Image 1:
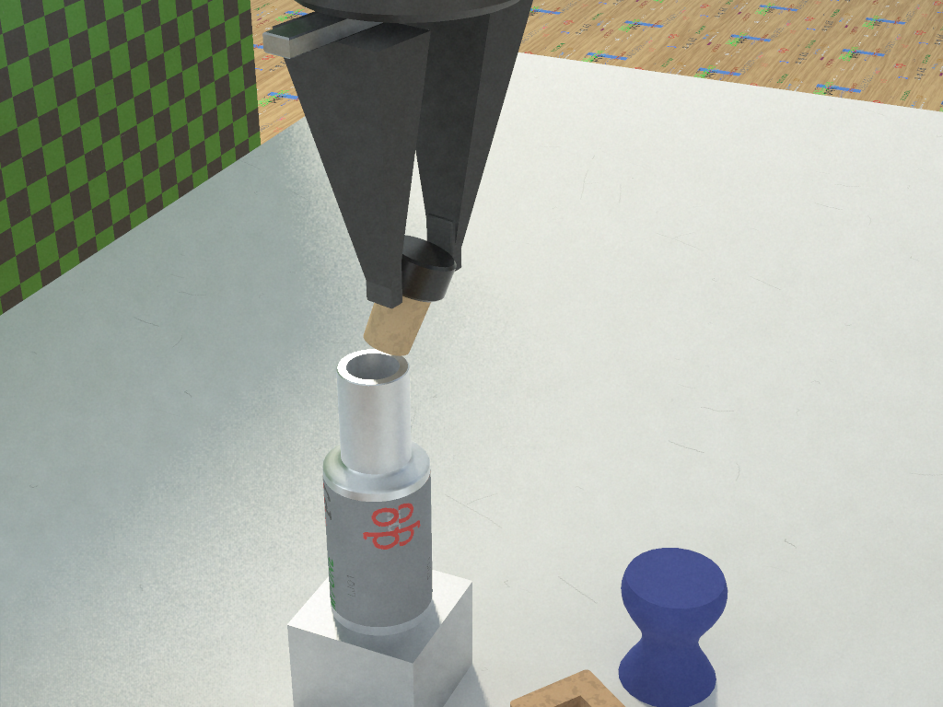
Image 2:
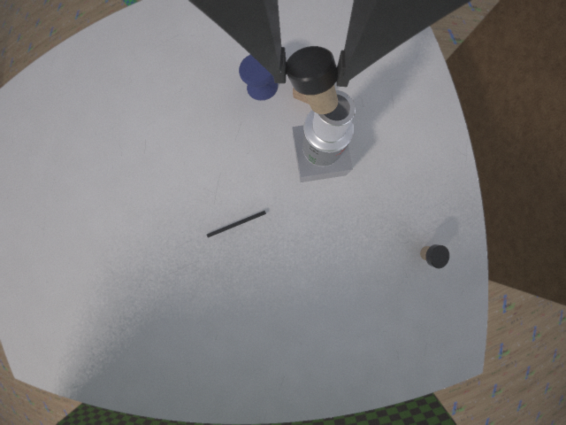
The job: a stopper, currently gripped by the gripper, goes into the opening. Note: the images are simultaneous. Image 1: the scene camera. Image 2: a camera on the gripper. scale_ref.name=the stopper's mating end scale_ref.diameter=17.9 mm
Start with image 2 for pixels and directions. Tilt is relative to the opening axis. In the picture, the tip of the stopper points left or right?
right
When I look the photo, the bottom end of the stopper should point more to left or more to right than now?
left
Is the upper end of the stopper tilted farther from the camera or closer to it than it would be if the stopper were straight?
farther
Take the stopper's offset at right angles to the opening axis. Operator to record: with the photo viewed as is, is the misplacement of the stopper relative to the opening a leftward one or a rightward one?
Leftward
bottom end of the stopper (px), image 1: (386, 343)
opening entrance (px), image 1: (372, 366)
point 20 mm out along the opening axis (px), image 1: (370, 314)
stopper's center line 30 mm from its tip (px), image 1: (416, 265)
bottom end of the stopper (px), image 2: (324, 102)
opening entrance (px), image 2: (335, 107)
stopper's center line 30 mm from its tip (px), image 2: (311, 68)
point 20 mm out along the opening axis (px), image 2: (340, 93)
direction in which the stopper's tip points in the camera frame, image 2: [0.33, 0.25, 0.91]
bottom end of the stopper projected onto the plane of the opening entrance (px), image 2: (323, 106)
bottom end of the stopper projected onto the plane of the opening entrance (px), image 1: (386, 357)
